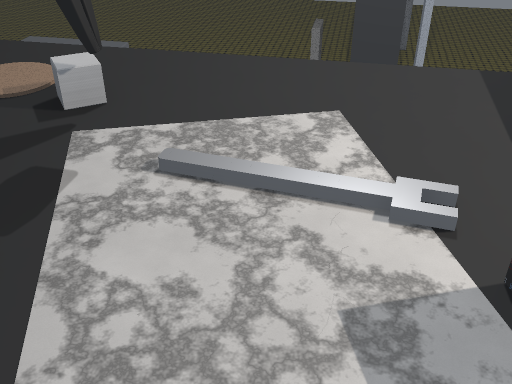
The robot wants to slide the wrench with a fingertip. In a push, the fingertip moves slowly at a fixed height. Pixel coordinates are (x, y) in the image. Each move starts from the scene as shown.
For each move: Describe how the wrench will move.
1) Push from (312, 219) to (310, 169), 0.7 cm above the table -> It slides along with almost no turn.
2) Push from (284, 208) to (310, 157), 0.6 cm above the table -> It slides, and turns clockwise by about 30° (seen from above).
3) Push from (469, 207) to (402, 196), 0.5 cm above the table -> It slides along with almost no turn.
